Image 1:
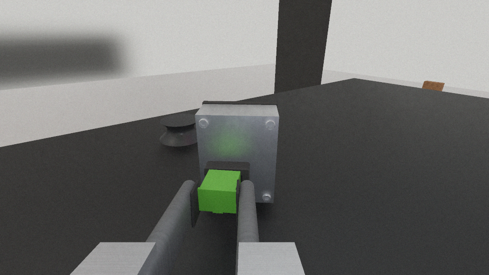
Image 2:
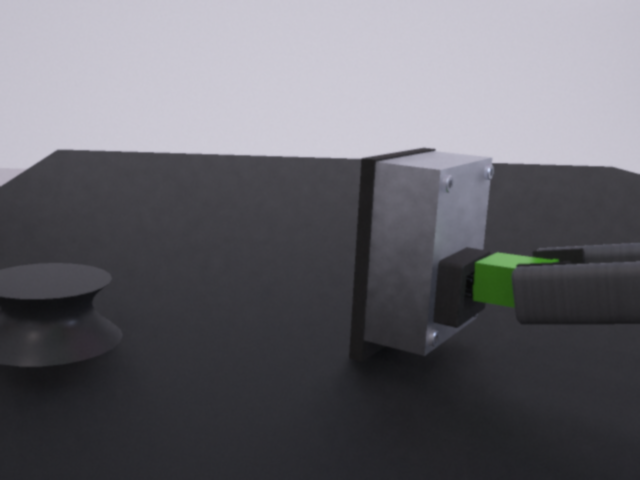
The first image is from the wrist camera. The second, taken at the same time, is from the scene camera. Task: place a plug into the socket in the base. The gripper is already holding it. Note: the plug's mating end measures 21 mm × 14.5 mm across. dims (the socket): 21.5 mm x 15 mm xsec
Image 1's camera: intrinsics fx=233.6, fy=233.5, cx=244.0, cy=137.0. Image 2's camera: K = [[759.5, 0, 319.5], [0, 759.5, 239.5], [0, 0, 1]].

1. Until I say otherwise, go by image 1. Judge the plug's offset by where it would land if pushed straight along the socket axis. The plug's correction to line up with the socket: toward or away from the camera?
Away
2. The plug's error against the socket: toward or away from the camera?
Toward
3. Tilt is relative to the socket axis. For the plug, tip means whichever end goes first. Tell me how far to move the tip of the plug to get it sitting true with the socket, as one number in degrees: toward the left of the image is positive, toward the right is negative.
4°
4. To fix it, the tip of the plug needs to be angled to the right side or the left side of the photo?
It needs to be angled to the left side.
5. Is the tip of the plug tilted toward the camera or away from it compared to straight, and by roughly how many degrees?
Away from the camera, 2°
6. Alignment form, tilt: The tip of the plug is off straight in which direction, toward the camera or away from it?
The tip is off straight by 2° away from the camera.
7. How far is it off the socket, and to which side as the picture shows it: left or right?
1.9 mm to the left
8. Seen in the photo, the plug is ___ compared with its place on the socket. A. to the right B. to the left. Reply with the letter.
B
